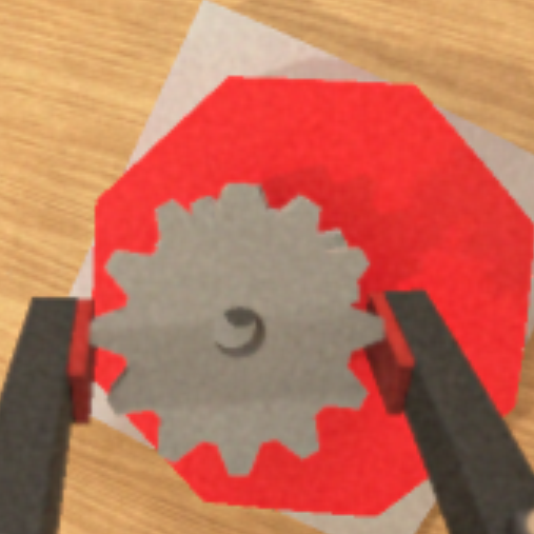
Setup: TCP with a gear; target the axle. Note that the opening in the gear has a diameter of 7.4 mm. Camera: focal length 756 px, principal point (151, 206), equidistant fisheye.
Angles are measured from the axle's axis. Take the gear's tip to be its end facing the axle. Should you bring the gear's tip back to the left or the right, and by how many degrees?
The right, 12°
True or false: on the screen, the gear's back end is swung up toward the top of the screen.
True
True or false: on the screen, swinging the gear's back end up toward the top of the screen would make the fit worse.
True
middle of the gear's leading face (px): (232, 324)
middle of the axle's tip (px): (241, 310)
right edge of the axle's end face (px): (258, 311)
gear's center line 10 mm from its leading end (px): (239, 332)
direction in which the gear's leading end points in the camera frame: [0.01, 0.05, 1.00]
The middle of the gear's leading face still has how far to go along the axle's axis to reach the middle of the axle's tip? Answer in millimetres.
Can't tell exactly from nearly end-on: probably 2 to 17 mm. A side view would settle it.
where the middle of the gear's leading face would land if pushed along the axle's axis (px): (241, 309)
